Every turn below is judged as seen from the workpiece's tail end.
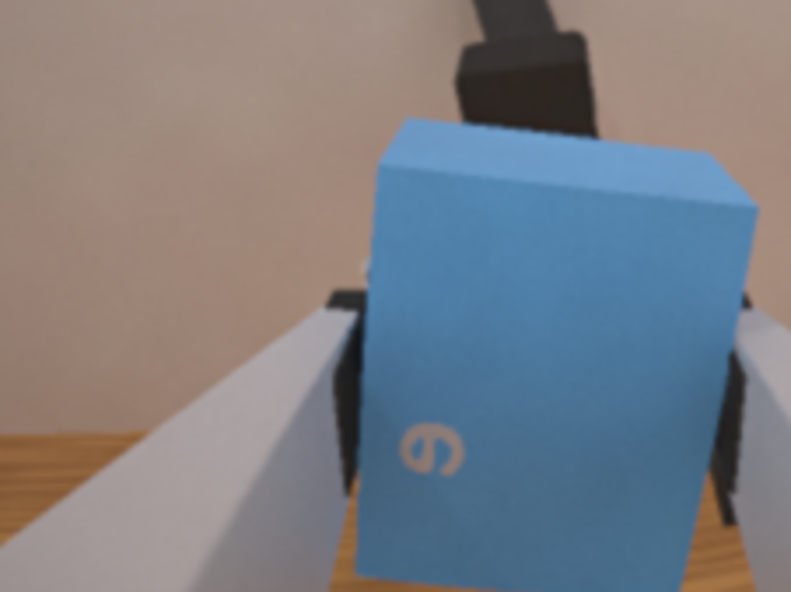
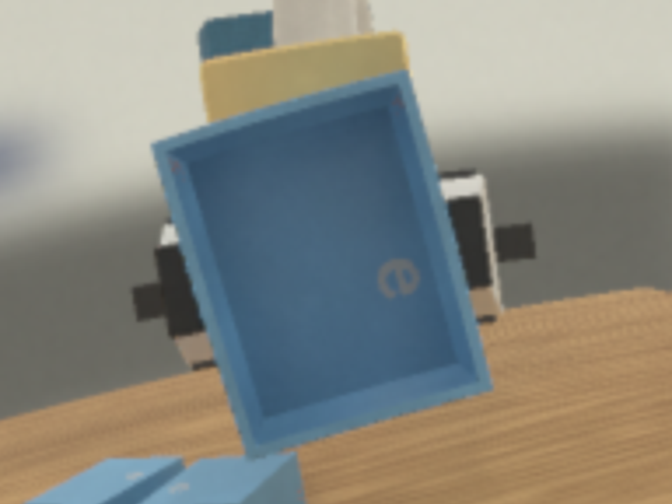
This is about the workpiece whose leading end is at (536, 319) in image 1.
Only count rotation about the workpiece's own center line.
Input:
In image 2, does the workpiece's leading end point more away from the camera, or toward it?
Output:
Toward
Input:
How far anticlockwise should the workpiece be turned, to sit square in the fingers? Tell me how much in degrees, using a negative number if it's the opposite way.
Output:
7.0
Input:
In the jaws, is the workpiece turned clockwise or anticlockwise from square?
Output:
Clockwise
